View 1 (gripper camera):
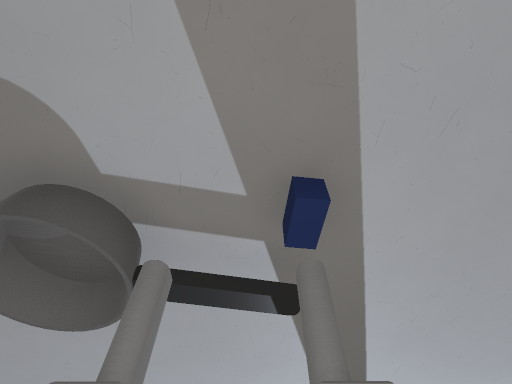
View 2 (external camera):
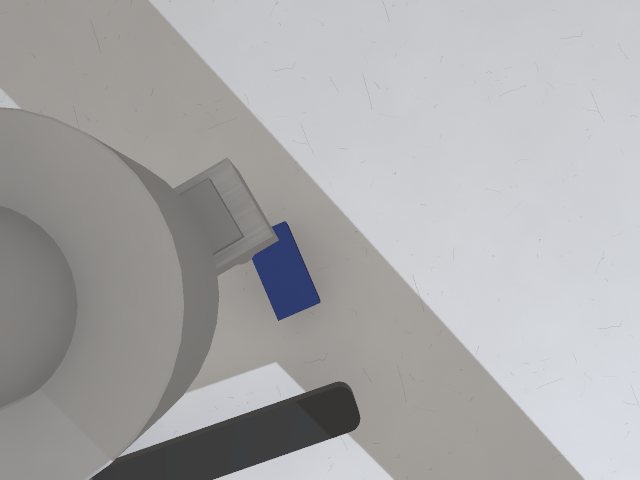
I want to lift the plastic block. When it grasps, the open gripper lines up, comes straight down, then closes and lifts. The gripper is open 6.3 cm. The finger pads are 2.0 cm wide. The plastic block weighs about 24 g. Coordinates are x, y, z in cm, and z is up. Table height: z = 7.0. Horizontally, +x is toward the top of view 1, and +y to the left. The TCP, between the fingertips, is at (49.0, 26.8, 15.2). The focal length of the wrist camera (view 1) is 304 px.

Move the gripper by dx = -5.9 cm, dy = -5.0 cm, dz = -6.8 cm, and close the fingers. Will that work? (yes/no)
no
